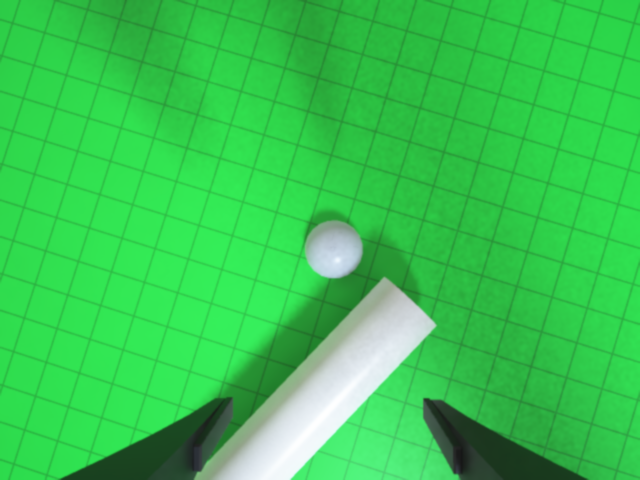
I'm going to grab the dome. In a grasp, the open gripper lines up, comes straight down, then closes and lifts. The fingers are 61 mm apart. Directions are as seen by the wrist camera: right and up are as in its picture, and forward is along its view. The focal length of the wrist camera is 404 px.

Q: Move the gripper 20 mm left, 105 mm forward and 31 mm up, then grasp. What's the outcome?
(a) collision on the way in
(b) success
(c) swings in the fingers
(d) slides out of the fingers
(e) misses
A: e
